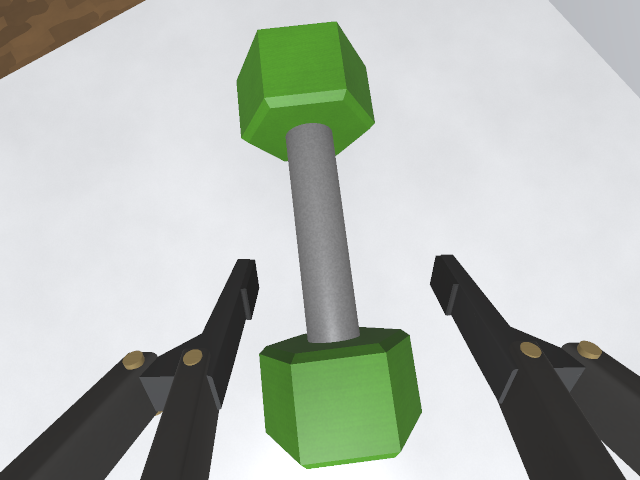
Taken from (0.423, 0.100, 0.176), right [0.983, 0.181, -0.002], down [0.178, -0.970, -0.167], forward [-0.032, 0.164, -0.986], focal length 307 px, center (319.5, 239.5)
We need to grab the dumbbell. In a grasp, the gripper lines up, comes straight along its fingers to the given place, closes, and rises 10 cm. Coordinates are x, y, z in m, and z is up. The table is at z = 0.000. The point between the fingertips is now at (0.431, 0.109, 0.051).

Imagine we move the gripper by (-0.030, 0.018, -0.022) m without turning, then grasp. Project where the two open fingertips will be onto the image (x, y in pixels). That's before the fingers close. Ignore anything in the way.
(214, 228) and (359, 224)

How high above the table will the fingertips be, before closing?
0.029 m

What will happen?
It's held firmly, and lifts cleanly.

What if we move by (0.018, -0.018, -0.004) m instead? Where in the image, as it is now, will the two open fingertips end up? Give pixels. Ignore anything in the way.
(293, 326) and (466, 322)

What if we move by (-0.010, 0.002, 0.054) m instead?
(172, 242) and (475, 236)

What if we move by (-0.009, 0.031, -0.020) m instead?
(261, 209) and (406, 206)

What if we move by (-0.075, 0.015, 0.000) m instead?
(91, 206) and (259, 203)

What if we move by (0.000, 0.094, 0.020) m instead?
(298, 35) and (479, 31)

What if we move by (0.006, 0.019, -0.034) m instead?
(290, 244) and (425, 241)
